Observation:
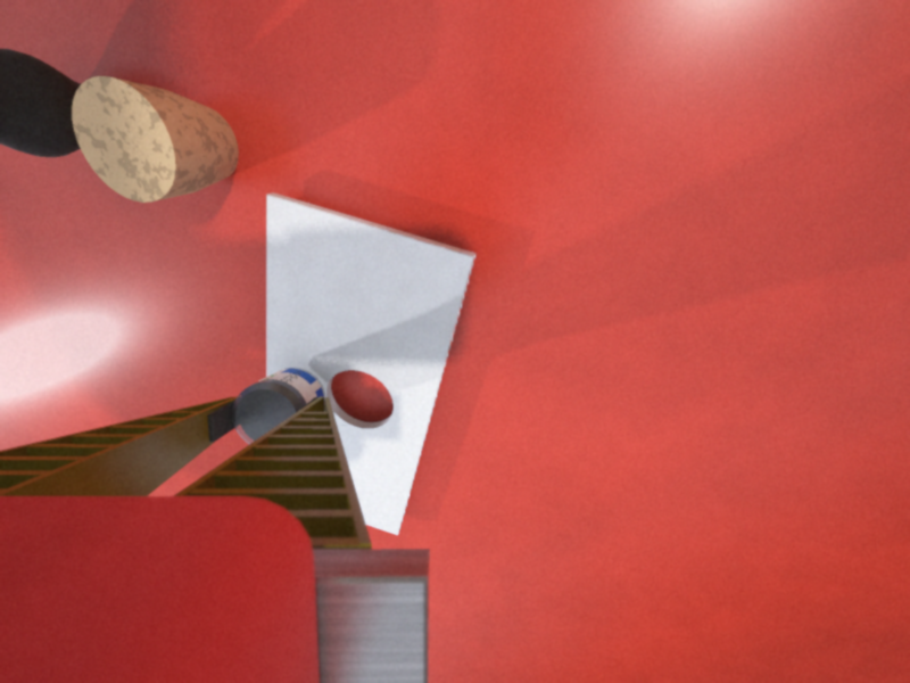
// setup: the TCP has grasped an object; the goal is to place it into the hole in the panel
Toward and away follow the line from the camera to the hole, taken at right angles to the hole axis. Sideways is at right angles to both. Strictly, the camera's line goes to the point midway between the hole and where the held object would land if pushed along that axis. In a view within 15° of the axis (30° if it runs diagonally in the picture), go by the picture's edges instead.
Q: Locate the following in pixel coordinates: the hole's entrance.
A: (359, 400)
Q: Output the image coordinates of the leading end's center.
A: (296, 395)
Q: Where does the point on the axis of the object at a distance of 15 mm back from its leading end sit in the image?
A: (281, 407)
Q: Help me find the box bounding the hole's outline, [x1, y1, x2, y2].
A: [326, 370, 393, 428]
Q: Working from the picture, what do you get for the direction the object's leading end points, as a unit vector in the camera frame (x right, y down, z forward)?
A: [-0.03, -0.15, 0.99]
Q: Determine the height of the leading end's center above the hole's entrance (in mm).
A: 6.1
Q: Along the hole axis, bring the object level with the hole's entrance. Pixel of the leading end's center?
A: (304, 387)
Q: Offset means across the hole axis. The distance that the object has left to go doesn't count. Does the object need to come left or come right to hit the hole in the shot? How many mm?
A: Right, 20.6 mm
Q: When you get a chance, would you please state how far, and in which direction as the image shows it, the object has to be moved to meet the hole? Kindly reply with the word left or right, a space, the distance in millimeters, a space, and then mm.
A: right 20.6 mm
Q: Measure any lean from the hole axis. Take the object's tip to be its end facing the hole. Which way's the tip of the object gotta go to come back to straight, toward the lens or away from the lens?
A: Toward
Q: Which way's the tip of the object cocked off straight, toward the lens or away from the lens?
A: Away
